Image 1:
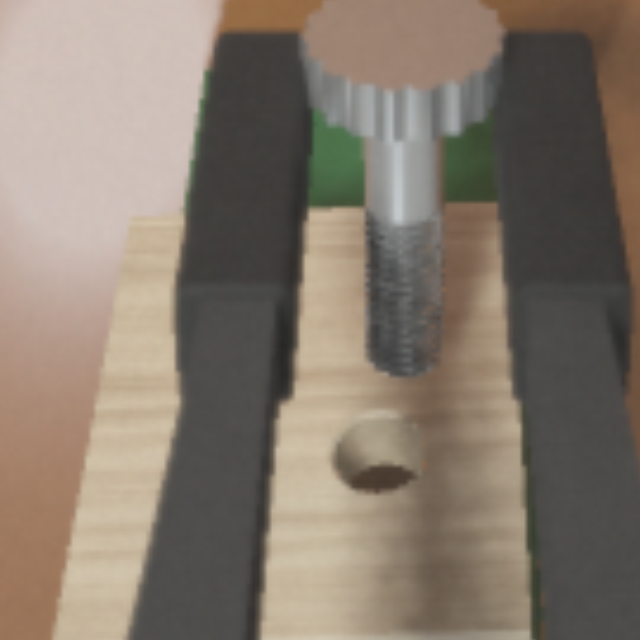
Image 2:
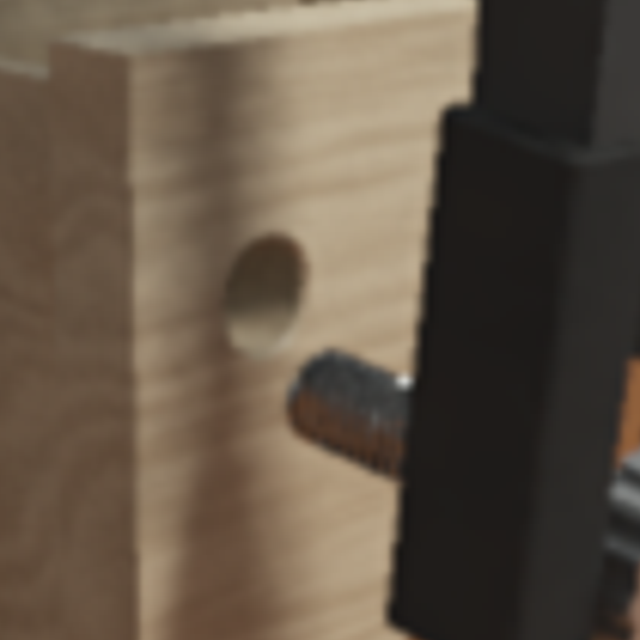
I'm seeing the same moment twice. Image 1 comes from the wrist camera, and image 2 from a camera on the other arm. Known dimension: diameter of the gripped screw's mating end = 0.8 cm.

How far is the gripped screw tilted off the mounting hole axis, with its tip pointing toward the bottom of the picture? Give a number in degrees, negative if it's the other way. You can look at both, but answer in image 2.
-8

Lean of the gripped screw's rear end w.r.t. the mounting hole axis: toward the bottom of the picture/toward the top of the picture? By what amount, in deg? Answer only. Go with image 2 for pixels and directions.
8° down

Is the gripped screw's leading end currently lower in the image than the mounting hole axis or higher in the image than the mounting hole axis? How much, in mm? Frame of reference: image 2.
7 mm lower

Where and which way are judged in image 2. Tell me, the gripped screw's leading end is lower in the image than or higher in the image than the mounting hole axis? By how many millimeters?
7 mm lower

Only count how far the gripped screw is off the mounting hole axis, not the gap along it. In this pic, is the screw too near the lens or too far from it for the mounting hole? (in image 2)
Too near

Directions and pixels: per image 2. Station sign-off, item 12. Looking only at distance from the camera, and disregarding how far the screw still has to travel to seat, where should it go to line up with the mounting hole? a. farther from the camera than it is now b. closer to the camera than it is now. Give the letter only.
a
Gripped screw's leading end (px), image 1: (403, 353)
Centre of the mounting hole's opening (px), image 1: (378, 451)
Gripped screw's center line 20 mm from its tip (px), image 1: (403, 195)
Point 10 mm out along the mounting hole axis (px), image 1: (371, 385)
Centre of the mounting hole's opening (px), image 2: (268, 295)
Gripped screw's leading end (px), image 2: (319, 393)
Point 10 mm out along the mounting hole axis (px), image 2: (369, 319)
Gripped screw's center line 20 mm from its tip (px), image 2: (515, 482)
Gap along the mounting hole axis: 8 mm
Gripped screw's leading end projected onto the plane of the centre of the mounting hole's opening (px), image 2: (242, 373)
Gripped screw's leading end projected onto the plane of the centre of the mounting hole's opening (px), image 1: (408, 403)
